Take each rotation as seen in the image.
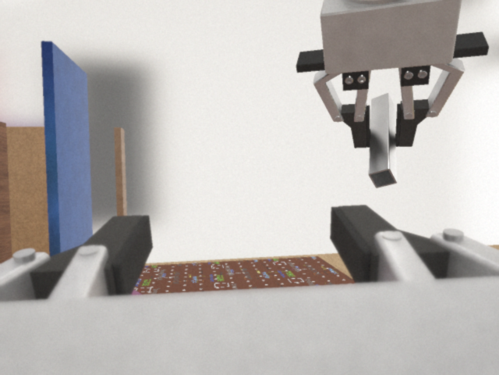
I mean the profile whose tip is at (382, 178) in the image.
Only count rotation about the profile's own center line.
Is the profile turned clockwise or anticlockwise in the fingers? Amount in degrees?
Anticlockwise, 21°
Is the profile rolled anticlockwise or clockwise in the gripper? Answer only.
Anticlockwise
